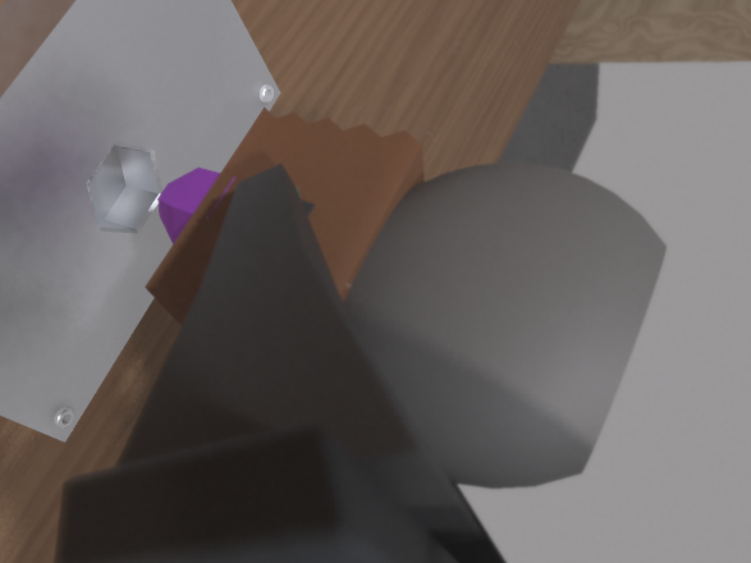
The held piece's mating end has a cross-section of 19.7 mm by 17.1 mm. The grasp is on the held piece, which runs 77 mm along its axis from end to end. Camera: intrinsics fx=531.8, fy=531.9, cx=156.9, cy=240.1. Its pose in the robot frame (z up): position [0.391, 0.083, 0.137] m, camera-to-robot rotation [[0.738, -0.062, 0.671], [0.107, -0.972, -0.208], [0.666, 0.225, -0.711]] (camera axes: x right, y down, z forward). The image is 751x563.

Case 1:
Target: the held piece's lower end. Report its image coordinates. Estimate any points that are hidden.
[169, 200]
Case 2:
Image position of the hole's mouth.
[127, 189]
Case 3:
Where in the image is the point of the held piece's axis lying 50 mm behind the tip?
[405, 280]
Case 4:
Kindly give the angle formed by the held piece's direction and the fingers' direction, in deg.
51.2°
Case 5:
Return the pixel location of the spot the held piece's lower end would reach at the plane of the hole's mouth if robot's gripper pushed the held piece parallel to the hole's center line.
[118, 187]
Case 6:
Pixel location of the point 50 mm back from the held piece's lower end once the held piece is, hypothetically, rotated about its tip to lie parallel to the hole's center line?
[398, 258]
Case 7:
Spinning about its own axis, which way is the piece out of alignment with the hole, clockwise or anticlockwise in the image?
It's out clockwise.
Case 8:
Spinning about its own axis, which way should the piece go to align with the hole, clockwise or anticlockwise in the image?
It should go anticlockwise.
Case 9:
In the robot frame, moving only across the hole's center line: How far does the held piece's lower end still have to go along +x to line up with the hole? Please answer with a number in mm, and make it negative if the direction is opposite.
+3.0
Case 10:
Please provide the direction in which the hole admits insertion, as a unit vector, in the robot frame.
[0.00, 0.00, -1.00]
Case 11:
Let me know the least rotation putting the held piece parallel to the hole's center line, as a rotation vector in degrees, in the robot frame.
[-5, -6, 0]
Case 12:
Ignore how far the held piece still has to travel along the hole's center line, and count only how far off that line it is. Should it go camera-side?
No.
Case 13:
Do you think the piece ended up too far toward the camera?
Yes
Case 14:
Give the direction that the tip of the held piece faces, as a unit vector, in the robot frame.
[-0.11, 0.08, -0.99]
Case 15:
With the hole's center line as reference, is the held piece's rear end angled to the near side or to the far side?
far side
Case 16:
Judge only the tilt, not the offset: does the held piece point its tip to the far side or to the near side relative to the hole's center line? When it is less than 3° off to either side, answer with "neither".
near side
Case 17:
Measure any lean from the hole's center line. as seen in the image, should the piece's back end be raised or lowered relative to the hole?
it should be raised.
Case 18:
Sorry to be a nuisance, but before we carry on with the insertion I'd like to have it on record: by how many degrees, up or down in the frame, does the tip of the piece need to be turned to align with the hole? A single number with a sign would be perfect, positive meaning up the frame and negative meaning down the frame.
-3.5°
